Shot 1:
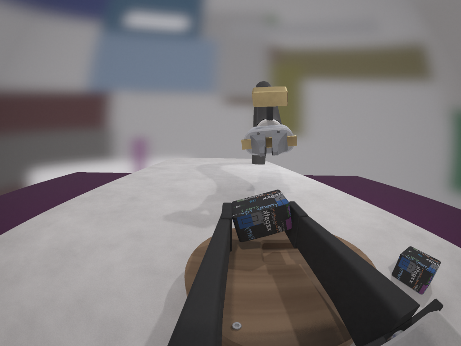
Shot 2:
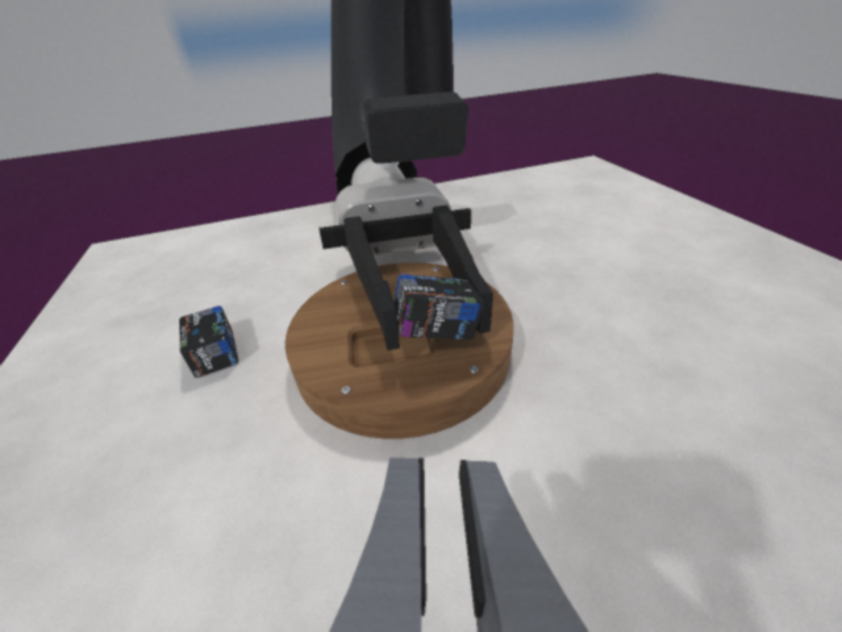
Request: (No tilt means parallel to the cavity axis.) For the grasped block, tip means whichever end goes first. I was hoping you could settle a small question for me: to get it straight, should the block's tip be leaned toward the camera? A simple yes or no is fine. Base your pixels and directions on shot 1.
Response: Yes
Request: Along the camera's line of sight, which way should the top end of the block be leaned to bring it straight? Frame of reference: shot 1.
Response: Away from the camera
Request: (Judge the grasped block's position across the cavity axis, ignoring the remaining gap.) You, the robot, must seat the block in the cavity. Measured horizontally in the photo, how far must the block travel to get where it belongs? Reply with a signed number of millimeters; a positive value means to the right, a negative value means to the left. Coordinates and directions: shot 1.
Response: +23.8 mm
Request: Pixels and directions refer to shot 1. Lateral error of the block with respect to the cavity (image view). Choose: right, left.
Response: Left
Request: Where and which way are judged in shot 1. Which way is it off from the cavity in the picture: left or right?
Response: Left
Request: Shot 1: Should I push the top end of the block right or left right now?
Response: Right
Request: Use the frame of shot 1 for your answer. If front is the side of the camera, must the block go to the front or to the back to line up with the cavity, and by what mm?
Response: To the front, 4.8 mm.
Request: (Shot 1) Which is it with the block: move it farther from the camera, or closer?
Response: Move it closer to the camera, 4.8 mm.
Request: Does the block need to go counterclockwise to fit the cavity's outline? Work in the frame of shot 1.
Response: No
